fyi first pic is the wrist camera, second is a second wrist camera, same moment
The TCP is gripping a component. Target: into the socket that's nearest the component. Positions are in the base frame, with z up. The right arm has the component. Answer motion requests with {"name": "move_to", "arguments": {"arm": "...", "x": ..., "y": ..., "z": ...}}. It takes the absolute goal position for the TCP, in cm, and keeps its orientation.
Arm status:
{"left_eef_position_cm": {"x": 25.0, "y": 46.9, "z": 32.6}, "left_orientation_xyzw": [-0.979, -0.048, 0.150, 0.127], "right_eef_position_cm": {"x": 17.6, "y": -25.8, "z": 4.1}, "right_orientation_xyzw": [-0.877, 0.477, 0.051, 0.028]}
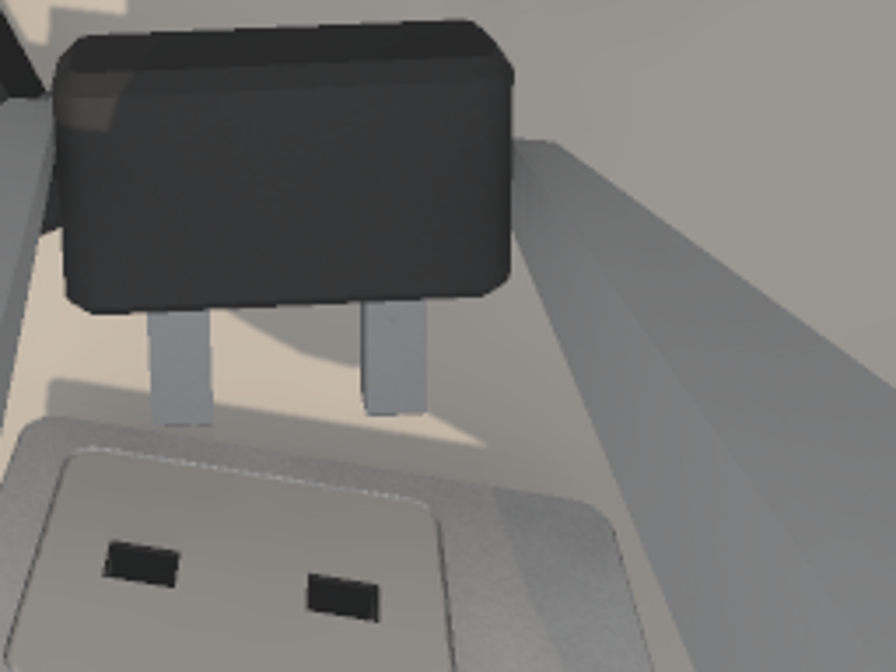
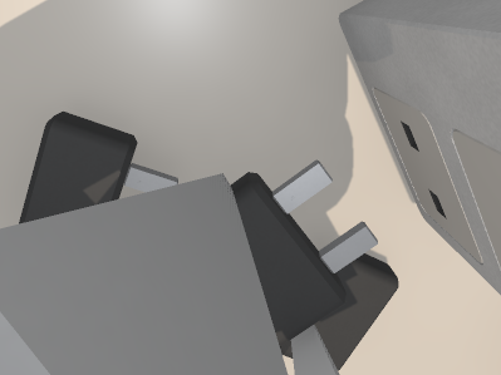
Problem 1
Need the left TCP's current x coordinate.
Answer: 25.0 cm
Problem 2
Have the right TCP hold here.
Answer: {"name": "move_to", "arguments": {"arm": "right", "x": 17.6, "y": -25.8, "z": 4.1}}
